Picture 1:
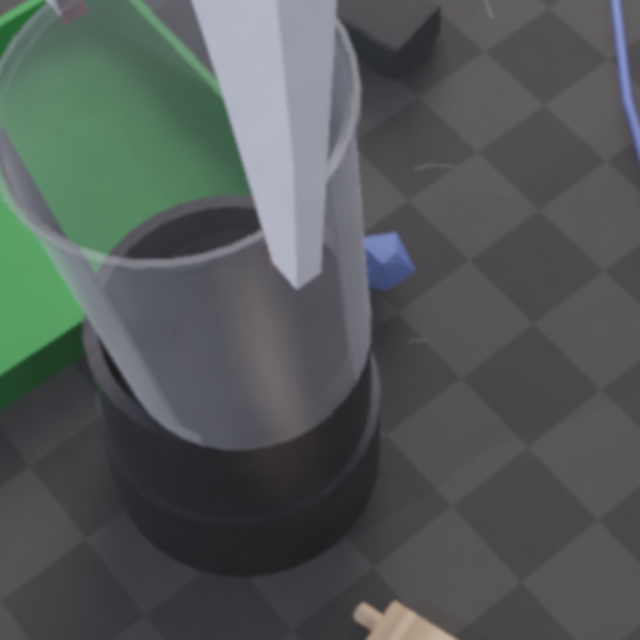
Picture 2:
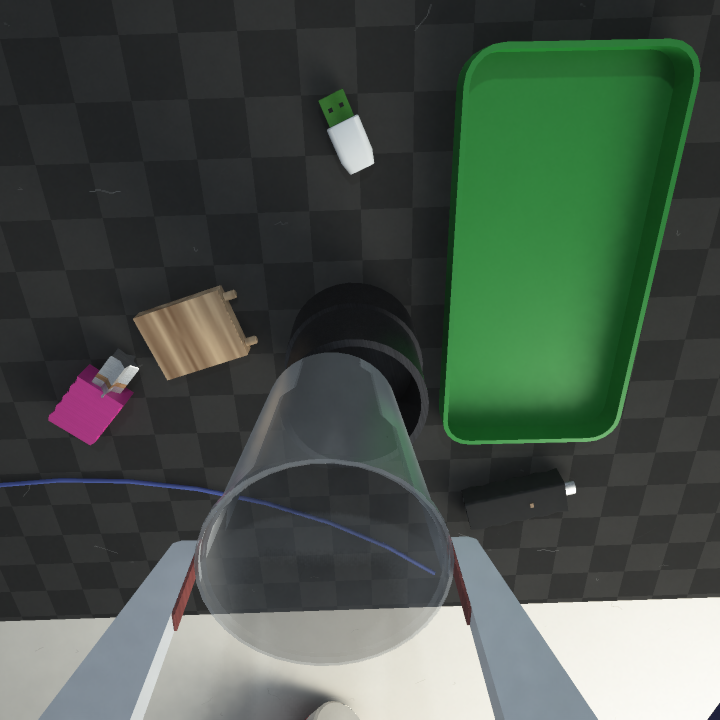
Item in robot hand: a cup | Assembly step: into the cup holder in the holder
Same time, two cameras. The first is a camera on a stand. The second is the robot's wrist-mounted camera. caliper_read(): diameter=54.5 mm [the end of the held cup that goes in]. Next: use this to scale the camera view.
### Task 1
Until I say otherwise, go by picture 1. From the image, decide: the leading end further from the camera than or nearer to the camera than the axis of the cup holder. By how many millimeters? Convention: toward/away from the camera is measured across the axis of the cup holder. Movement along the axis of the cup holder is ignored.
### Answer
Nearer, 9 mm
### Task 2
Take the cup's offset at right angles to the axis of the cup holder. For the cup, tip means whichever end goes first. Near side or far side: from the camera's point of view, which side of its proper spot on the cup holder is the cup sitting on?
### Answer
Near side
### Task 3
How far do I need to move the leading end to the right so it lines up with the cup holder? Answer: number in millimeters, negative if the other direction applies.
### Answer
-4
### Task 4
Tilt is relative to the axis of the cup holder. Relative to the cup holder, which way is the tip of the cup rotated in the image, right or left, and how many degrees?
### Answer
Right, 5 degrees
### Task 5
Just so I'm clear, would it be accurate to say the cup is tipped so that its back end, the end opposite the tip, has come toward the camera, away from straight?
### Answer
Yes
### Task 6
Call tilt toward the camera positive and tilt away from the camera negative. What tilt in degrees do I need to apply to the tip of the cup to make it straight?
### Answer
+2°
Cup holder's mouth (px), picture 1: [226, 315]
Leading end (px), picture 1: [245, 333]
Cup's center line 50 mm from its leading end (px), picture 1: [208, 218]
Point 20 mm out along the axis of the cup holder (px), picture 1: [219, 268]
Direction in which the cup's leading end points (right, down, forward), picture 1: [0.14, 0.52, 0.84]
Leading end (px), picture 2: [332, 413]
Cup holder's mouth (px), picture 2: [354, 407]
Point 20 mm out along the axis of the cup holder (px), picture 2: [354, 433]
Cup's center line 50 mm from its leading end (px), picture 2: [329, 480]
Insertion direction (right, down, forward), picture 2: [-0.01, -0.44, 0.90]
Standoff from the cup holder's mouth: 6 mm
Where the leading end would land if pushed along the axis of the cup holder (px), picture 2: [332, 406]
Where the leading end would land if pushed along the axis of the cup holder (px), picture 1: [247, 346]
